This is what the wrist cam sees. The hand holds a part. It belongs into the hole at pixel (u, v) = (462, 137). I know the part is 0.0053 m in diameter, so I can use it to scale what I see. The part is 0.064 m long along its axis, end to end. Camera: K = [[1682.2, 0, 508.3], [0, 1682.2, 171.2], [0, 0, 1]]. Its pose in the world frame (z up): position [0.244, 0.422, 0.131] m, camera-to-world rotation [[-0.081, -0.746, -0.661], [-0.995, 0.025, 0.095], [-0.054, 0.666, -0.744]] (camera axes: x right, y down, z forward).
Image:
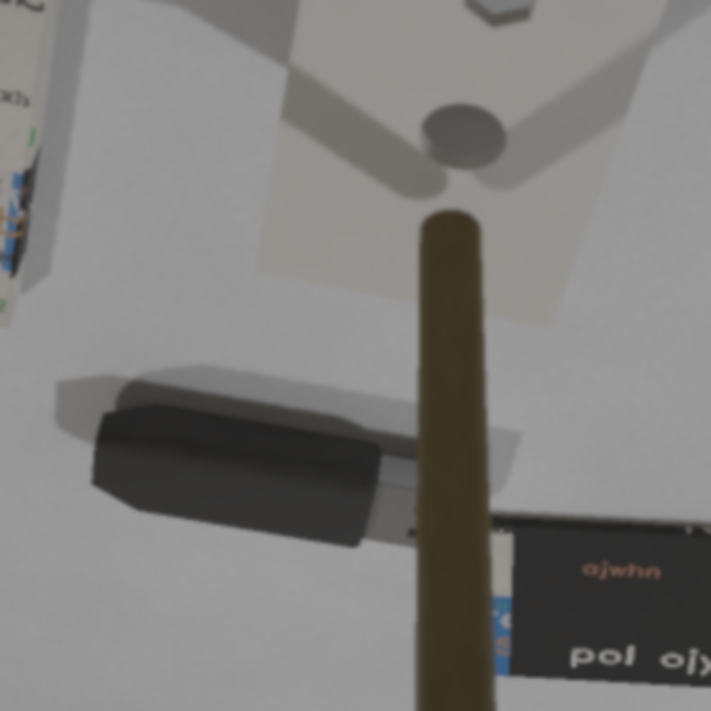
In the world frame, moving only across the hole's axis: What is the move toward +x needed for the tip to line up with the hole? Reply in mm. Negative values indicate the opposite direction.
7.0
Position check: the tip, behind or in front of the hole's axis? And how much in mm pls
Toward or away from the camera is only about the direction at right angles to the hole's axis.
behind, 7.2 mm
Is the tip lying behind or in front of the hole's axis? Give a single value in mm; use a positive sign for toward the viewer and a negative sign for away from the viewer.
-7.2
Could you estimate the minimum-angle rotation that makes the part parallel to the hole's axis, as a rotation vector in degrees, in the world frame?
[-5, 0, 0]
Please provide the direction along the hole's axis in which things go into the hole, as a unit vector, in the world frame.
[0.00, 0.00, -1.00]
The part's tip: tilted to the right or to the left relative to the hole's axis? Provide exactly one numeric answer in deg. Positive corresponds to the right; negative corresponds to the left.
-5
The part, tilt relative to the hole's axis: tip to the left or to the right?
left
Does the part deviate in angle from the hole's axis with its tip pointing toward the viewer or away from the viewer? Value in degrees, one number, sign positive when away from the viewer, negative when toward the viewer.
1
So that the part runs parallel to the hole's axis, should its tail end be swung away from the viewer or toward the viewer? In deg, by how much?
away, 1°
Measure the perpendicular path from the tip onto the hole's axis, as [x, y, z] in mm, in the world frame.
[7.0, -1.5, 0.0]
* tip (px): (450, 231)
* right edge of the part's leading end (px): (481, 233)
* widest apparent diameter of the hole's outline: 88 px
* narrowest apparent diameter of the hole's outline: 66 px
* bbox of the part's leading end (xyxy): [419, 208, 481, 254]
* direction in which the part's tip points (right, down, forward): [-0.03, -0.66, 0.75]
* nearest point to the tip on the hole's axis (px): (459, 169)
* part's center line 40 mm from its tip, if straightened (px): (402, 643)
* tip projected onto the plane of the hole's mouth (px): (454, 199)
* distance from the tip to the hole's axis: 7.2 mm
